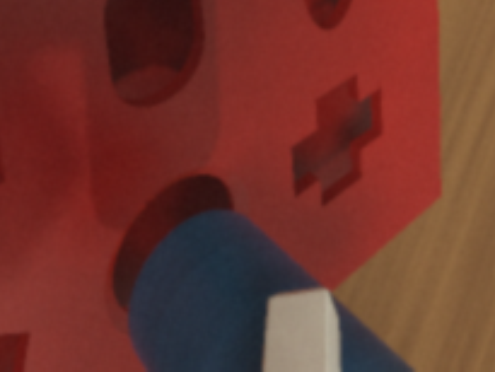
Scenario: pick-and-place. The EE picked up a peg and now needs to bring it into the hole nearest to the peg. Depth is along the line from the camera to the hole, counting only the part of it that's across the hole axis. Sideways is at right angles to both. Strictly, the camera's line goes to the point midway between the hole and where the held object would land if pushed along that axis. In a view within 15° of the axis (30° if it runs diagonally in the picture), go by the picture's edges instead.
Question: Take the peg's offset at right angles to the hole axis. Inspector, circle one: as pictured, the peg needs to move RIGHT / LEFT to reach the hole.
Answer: Right

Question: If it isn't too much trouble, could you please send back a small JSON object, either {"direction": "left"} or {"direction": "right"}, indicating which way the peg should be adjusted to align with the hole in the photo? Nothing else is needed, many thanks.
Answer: {"direction": "right"}

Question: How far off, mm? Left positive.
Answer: 1.6 mm

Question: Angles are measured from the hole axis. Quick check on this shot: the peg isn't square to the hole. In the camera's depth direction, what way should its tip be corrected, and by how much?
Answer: Toward the camera, 12°

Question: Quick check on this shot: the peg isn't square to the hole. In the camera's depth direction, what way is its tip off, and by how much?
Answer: Away from the camera, 12°

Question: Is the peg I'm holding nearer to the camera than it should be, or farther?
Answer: It's nearer than it should be.

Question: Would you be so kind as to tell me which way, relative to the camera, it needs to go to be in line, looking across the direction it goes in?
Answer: Away from the camera
